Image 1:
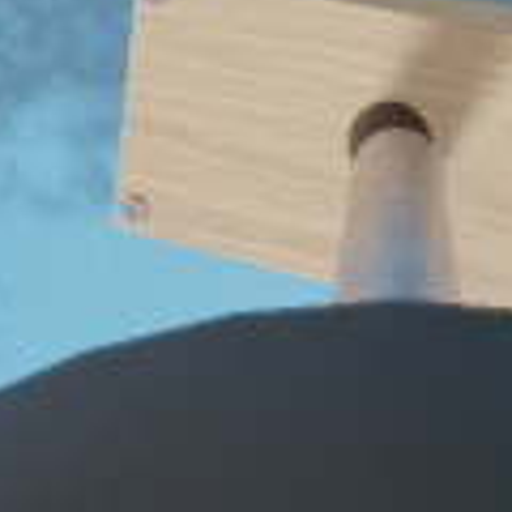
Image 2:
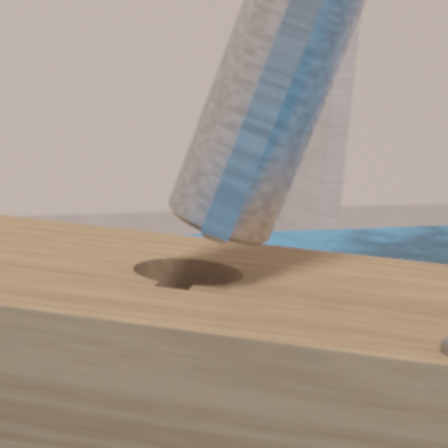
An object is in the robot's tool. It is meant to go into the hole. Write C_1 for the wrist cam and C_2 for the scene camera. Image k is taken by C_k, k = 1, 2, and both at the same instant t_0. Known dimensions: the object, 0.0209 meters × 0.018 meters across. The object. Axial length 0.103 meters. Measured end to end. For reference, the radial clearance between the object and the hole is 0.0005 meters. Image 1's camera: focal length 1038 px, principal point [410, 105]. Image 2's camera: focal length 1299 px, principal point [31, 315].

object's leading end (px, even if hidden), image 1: [397, 170]
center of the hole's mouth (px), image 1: [389, 144]
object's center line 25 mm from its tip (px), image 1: [397, 208]
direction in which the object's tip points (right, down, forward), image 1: [-0.01, -0.21, 0.98]
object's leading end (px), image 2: [217, 224]
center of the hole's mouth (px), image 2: [188, 271]
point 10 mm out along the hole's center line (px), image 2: [192, 214]
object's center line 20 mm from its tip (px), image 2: [260, 112]
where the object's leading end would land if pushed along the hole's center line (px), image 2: [212, 278]
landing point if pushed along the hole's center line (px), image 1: [409, 160]
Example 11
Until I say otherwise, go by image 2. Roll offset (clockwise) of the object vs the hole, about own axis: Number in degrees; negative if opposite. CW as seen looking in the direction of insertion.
-8
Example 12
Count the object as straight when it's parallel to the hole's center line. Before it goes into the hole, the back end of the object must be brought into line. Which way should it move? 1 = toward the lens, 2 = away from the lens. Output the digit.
2
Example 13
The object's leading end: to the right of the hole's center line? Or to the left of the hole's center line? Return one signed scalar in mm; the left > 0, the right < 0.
-4.3
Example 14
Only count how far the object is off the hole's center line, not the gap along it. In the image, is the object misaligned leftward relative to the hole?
No
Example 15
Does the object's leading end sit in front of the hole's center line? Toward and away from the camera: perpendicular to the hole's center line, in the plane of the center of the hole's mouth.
yes
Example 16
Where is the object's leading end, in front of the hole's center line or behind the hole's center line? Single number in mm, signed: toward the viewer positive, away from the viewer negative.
3.4
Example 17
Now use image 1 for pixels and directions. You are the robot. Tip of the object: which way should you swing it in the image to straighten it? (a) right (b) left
a
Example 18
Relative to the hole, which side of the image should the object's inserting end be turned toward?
Right
